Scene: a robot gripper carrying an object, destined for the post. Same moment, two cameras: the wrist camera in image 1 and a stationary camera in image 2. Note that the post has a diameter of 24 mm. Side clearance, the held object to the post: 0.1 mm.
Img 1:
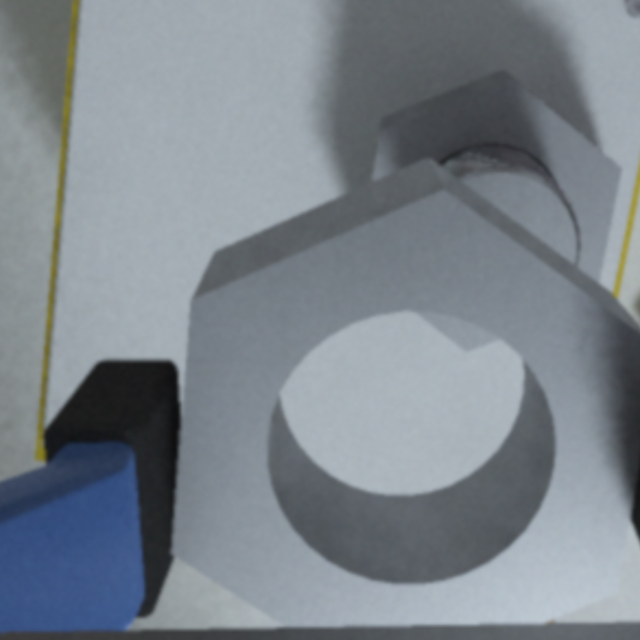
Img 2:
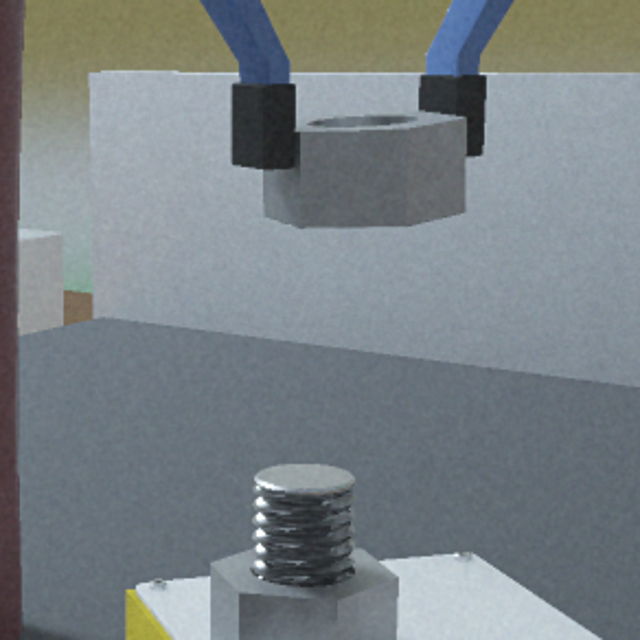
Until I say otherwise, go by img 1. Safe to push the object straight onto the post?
No. Tilt the object's back end 2° to the left, pivoting on its leading end. Move the object 1.40 cm to the right and 0.10 cm toward the top of the picture. Then slide it straight on.
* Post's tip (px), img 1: x=500, y=249
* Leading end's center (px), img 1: x=401, y=380
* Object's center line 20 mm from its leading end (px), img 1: x=411, y=450
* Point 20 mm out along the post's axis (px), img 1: x=511, y=281
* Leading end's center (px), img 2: x=362, y=215
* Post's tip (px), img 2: x=304, y=475
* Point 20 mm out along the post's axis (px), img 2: x=306, y=390
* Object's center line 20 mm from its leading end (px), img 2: x=362, y=123
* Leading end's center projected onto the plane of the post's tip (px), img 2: x=355, y=467
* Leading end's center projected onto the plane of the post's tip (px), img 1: x=401, y=256
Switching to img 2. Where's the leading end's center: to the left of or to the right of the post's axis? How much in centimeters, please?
Right, 1.16 cm
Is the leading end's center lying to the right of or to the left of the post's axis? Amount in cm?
Right, 1.16 cm
